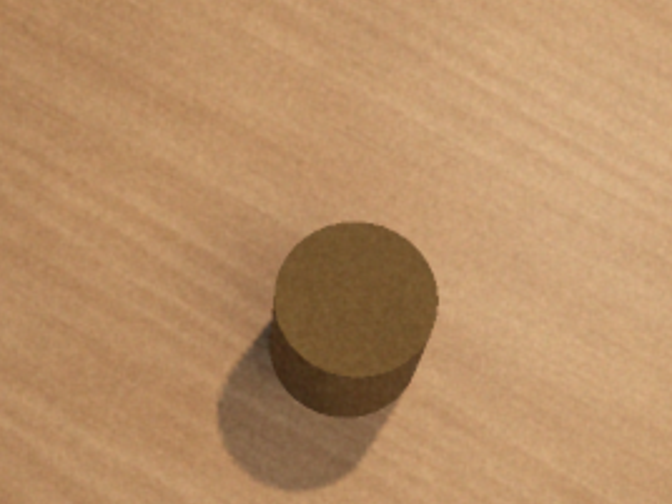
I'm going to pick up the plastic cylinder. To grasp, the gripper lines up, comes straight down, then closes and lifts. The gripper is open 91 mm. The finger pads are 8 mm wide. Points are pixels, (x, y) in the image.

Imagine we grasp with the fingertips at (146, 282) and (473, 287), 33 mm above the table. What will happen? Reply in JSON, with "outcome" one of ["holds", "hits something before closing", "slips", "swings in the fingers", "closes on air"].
{"outcome": "holds"}
